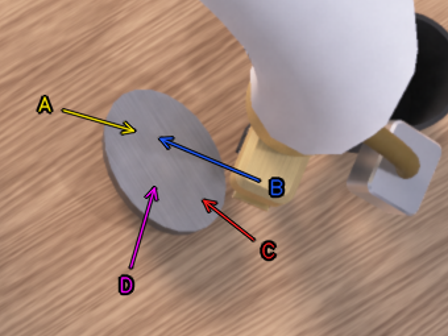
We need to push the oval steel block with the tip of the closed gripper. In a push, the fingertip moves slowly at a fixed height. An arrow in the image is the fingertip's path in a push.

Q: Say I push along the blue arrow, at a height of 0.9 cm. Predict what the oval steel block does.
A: It slides, and turns counterclockwise by about 15° (seen from above).
